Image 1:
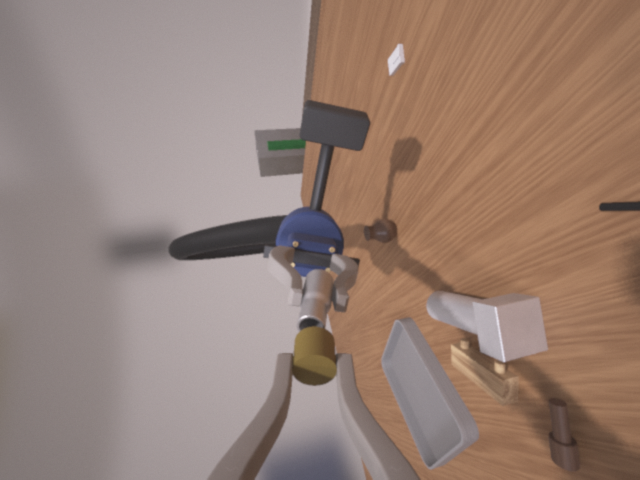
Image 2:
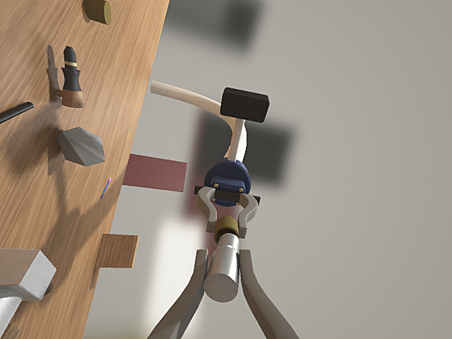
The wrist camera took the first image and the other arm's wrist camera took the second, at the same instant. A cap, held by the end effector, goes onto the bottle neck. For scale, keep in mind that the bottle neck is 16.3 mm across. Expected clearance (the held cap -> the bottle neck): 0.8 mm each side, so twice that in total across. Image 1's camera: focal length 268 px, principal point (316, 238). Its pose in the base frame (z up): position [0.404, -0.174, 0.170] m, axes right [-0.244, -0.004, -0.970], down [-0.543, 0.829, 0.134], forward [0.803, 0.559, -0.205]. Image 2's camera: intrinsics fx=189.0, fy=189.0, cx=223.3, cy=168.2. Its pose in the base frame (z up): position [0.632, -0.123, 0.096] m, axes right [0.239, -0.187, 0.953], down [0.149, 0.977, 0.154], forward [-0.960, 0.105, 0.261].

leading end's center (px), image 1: (314, 341)
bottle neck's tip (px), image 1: (310, 327)
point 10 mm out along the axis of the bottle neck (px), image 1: (308, 341)
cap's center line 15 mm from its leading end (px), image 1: (314, 365)
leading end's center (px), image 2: (226, 237)
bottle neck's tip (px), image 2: (229, 242)
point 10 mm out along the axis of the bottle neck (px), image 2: (230, 235)
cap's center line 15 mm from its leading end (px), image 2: (226, 227)
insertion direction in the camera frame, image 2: [-0.14, 0.22, -0.97]
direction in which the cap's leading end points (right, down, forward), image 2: [-0.02, 0.24, -0.97]
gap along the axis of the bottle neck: 7.7 mm
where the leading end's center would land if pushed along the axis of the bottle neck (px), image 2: (225, 243)
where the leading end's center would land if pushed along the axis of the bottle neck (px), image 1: (316, 330)

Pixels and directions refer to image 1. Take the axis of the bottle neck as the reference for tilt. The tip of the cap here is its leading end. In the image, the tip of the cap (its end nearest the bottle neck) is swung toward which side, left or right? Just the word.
left

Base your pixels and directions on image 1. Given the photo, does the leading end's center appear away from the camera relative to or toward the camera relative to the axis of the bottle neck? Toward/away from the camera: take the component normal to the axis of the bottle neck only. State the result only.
away

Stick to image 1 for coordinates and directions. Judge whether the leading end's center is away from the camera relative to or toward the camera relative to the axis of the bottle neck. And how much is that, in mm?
away, 1.4 mm

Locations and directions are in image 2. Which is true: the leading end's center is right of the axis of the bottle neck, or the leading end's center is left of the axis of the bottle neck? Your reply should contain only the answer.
left

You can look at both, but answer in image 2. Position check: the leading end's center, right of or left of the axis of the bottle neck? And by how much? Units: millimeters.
left, 3.1 mm
